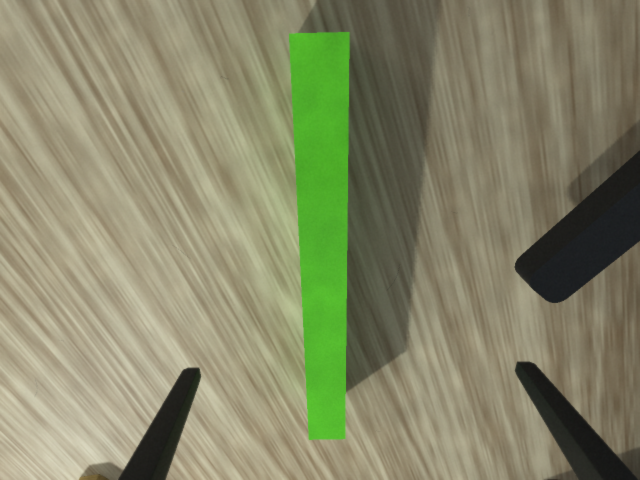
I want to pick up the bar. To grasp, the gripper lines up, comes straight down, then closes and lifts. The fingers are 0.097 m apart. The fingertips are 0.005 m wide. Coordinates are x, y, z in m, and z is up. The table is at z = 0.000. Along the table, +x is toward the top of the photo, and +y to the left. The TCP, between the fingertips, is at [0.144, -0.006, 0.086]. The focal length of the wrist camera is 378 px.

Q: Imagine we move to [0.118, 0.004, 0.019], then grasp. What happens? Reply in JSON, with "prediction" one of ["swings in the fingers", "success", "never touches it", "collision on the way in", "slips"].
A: {"prediction": "success"}

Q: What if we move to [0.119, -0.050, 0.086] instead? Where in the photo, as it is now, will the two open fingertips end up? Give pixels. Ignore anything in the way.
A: [338, 429] and [627, 424]

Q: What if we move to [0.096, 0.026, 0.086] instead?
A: [128, 473] and [396, 469]

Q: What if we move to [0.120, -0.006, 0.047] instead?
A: [233, 348] and [460, 343]

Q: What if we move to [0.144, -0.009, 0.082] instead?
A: [211, 362] and [517, 357]

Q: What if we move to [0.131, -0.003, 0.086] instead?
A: [194, 403] and [495, 398]

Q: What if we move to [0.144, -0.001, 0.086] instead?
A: [181, 372] and [497, 366]

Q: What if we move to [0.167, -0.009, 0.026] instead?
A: [240, 229] and [468, 224]
